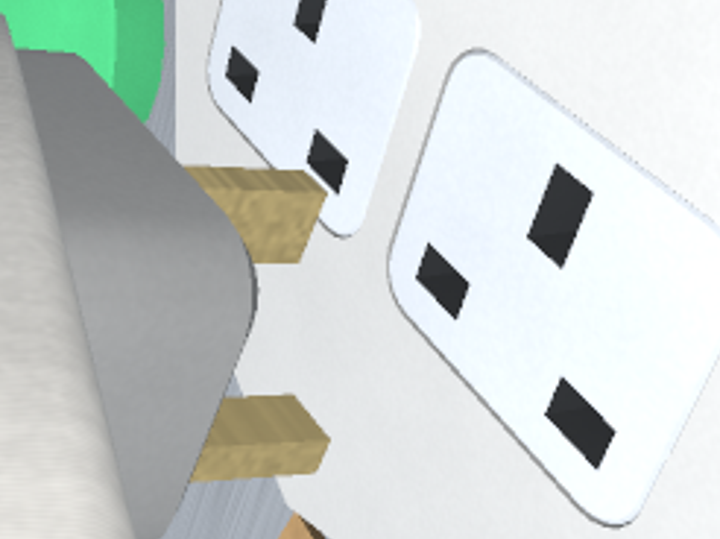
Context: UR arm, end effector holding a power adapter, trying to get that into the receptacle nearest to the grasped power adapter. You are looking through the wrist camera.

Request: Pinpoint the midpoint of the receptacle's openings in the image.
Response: (535, 275)
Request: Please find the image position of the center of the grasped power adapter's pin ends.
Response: (279, 280)
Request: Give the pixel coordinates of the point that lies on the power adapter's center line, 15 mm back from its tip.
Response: (150, 280)
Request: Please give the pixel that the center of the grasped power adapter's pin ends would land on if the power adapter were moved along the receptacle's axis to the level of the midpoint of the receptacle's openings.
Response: (497, 251)
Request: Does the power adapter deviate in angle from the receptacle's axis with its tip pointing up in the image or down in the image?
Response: down
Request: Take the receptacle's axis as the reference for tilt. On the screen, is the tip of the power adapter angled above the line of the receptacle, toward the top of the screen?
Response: No
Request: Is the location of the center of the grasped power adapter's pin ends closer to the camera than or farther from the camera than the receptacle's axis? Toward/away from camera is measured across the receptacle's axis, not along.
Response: farther
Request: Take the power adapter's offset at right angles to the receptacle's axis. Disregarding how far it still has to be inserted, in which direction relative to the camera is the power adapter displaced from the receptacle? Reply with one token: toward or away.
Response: away
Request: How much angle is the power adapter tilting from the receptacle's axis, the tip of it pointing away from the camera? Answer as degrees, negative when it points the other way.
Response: 7
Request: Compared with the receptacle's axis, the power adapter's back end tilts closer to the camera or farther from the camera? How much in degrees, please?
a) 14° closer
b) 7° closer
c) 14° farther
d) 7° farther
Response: b
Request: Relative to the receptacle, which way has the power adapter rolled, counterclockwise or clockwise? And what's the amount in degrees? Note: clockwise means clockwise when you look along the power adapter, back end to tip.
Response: 3° counterclockwise
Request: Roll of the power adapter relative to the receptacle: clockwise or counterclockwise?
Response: counterclockwise
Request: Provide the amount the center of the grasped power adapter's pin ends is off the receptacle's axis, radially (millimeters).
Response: 5
